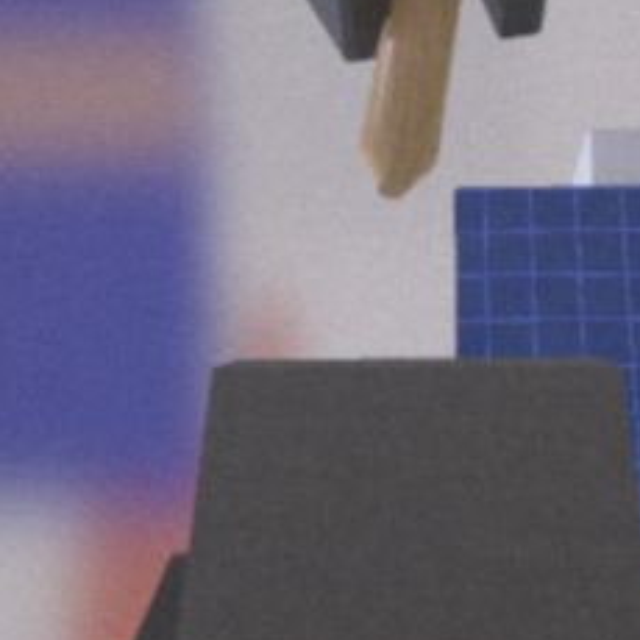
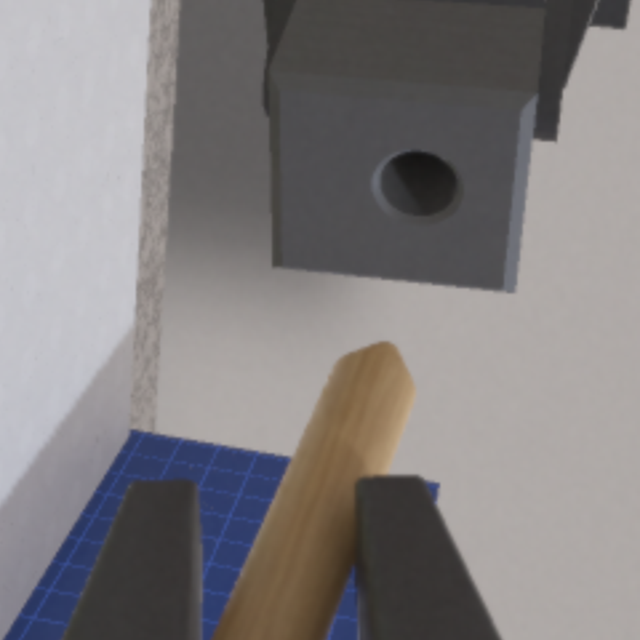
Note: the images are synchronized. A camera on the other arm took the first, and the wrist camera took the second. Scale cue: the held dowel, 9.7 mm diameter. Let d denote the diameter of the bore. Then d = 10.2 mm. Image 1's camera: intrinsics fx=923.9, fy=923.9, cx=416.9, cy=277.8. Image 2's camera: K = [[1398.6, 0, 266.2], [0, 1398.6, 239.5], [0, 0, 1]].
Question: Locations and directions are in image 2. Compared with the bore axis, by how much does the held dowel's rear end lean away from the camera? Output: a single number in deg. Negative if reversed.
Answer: +1

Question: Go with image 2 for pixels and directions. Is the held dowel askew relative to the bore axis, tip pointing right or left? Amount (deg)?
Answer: 7° right

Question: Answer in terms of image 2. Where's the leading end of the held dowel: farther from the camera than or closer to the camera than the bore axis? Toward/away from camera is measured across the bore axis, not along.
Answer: farther

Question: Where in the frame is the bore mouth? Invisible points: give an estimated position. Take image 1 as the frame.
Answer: (386, 420)

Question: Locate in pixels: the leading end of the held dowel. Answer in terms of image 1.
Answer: (391, 190)

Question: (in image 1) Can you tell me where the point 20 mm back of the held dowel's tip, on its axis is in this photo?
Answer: (413, 68)

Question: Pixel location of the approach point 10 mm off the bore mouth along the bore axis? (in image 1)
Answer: (387, 330)

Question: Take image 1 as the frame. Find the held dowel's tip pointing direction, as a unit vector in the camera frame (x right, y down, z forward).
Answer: [-0.12, 0.83, -0.54]

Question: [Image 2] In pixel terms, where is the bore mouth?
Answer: (417, 187)

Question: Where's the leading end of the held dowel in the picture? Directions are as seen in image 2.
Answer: (386, 351)

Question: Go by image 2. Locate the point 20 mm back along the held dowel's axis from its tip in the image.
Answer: (336, 474)

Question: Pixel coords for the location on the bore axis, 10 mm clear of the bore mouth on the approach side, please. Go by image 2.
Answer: (408, 232)

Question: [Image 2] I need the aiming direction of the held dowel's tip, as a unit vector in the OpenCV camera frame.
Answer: [0.32, -0.57, 0.76]

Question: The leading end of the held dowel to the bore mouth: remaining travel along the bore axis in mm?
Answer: 30.1 mm

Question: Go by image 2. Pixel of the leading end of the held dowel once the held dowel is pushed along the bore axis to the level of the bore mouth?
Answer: (416, 202)

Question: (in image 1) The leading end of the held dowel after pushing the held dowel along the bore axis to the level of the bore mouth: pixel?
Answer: (387, 430)

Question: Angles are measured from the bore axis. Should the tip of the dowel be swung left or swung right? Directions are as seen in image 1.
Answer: It should be swung right.

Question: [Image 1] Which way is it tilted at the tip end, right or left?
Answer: left
